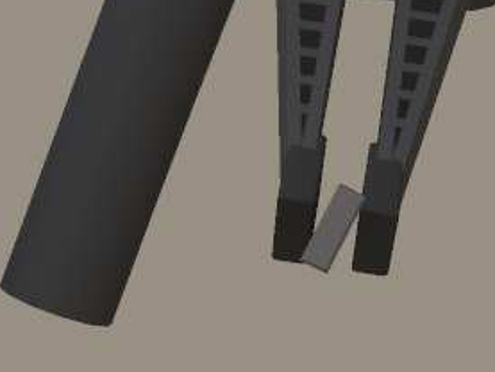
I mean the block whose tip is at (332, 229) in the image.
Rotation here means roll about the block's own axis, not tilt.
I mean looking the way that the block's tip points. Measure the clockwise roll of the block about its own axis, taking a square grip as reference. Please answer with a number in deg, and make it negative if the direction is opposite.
-19

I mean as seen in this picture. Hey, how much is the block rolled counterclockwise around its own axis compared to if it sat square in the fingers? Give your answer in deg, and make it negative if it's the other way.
-19

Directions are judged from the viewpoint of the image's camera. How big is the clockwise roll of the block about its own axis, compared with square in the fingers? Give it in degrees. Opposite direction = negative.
19

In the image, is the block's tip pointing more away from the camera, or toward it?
toward
